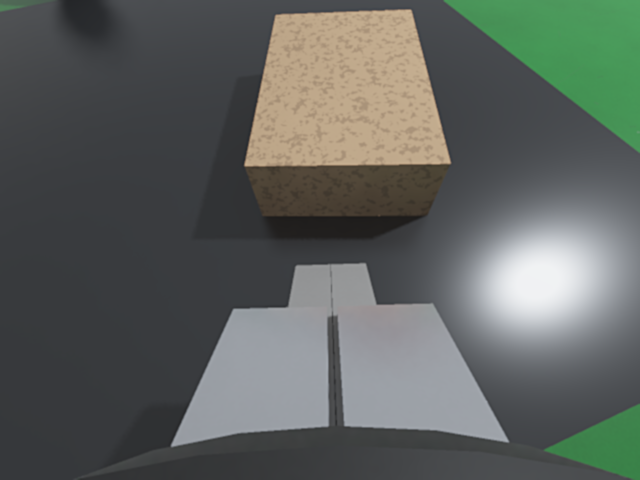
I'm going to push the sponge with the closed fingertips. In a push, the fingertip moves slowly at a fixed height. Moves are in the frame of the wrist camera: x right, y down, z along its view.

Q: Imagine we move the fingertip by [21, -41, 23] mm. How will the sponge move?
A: It slides, and turns counterclockwise by about 10° (seen from above).
